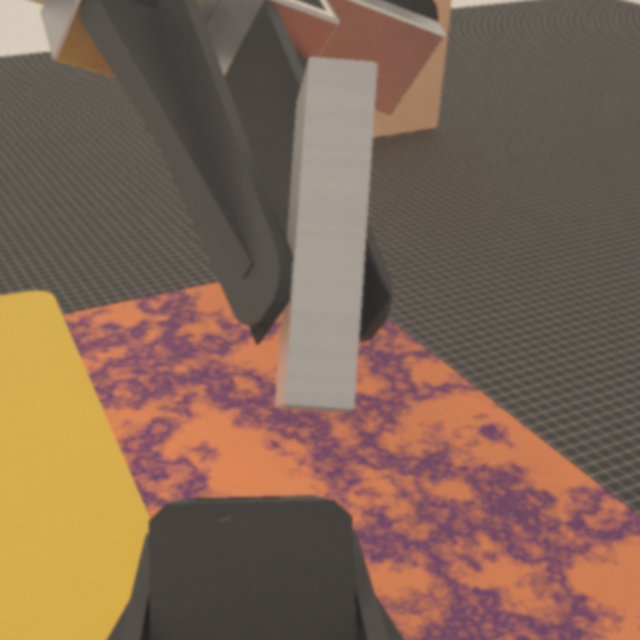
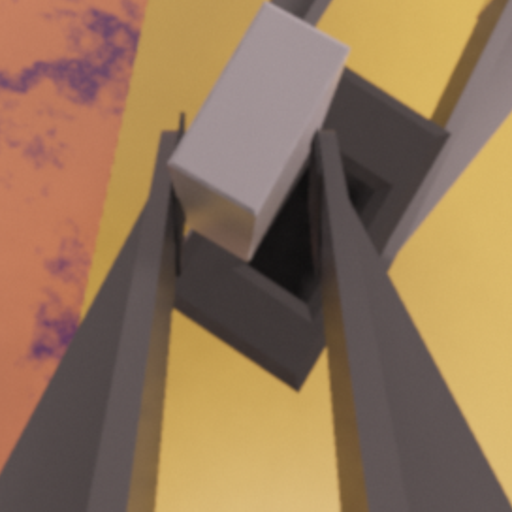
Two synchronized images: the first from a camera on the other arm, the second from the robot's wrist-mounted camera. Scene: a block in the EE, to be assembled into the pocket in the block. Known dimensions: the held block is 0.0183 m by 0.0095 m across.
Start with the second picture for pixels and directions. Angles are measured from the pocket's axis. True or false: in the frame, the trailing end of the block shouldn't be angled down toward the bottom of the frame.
False
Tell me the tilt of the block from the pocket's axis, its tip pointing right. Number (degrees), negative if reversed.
2.9
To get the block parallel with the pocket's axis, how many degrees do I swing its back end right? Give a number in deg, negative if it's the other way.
2.9
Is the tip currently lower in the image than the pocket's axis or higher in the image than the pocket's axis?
Higher
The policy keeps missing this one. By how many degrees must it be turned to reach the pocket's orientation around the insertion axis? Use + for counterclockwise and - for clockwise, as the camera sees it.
-2.5°
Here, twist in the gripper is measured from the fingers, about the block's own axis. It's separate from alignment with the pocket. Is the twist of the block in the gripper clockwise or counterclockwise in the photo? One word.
clockwise
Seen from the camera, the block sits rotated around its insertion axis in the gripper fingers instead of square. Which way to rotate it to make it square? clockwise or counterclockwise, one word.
counterclockwise
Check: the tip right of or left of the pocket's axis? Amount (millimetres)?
Left, 9.7 mm
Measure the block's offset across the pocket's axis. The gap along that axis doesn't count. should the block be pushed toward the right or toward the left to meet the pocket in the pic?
toward the right
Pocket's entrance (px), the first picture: (236, 498)
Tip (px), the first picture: (311, 410)
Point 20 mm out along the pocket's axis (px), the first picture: (233, 360)
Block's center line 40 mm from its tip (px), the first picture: (330, 137)
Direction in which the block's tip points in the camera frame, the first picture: [-0.07, 1.00, -0.04]
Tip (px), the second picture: (251, 182)
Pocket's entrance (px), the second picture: (313, 226)
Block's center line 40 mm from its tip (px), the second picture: (258, 121)
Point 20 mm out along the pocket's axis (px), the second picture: (332, 224)
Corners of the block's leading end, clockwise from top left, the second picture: (254, 105), (315, 140), (247, 262), (185, 224)
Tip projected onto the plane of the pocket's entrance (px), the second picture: (244, 186)
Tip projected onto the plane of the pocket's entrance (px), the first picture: (314, 496)
